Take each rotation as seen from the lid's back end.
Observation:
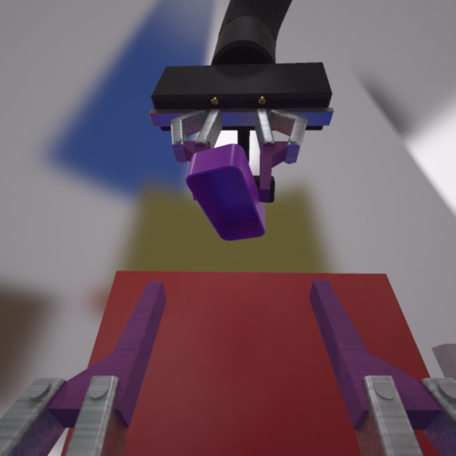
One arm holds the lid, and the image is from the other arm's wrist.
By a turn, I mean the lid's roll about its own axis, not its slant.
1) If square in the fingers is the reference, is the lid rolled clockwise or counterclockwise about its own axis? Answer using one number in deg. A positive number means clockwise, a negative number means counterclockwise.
17
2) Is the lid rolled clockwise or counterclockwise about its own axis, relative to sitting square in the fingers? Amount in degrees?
17° clockwise
